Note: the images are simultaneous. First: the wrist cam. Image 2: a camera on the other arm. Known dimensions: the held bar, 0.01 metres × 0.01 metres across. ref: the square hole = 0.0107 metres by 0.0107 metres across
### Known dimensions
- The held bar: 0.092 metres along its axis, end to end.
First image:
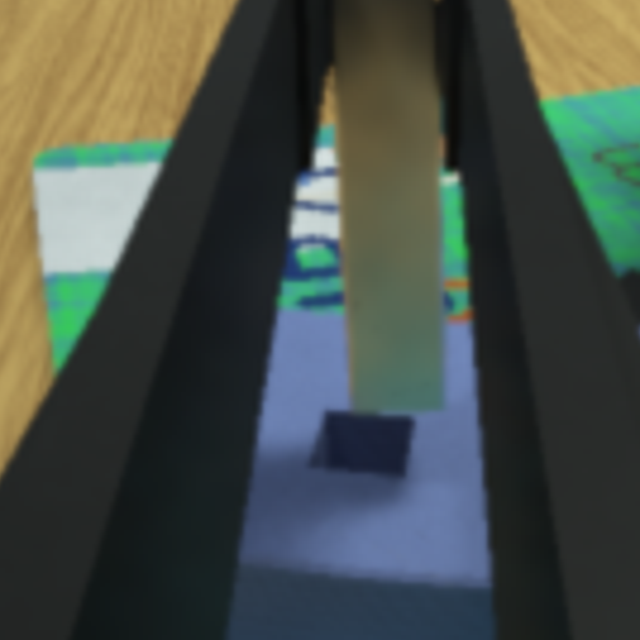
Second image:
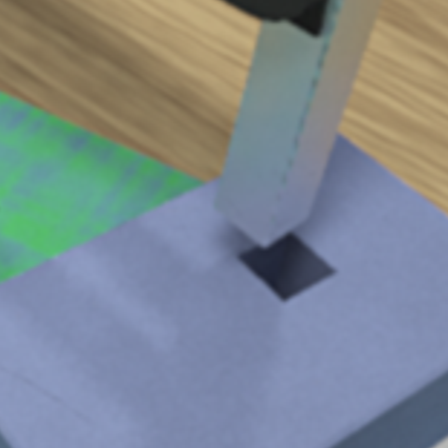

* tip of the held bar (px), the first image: (398, 386)
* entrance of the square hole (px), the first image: (363, 442)
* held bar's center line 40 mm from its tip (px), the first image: (385, 37)
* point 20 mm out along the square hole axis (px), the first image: (360, 303)
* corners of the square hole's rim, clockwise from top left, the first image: (324, 409), (416, 417), (404, 476), (307, 467)
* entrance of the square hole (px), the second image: (286, 264)
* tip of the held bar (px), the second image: (261, 211)
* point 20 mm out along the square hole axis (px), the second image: (308, 167)
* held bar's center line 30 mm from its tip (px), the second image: (310, 47)
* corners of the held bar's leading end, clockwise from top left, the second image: (211, 206), (258, 176), (310, 216), (264, 248)
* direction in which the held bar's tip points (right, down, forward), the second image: [-0.07, 0.72, 0.69]
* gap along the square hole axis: 11.3 mm
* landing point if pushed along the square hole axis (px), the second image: (250, 264)
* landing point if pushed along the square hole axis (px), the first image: (399, 462)

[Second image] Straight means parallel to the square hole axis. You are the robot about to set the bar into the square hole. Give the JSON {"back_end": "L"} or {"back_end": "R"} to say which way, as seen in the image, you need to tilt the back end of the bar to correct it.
{"back_end": "L"}

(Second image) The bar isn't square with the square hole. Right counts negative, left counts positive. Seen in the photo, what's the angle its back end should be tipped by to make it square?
4°

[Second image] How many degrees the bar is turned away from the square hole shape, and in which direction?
7° counterclockwise

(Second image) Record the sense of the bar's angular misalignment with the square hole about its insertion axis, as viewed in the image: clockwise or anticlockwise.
anticlockwise

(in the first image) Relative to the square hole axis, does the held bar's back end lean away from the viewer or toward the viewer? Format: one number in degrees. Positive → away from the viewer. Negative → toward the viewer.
4

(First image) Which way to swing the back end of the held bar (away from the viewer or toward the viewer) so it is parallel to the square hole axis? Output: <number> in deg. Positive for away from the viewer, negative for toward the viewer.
-4
